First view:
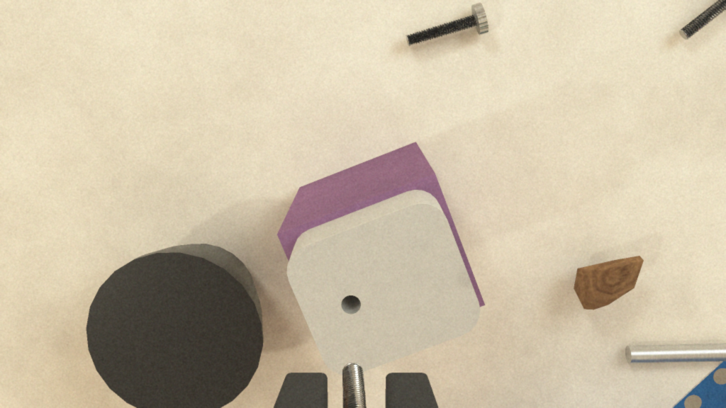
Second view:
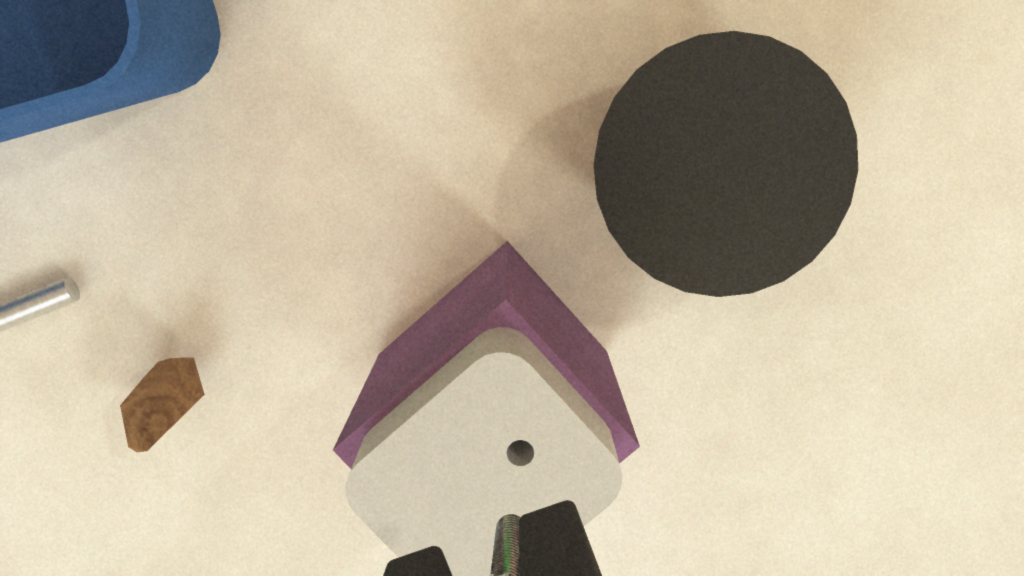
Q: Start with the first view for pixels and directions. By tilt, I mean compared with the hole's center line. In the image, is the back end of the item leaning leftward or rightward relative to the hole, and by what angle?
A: Rightward, 2°

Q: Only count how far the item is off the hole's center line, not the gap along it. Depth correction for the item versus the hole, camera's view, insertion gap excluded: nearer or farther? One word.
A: nearer

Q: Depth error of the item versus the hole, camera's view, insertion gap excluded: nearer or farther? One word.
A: farther

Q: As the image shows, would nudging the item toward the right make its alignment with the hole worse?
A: Yes

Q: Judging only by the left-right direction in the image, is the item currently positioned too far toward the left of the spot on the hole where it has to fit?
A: No
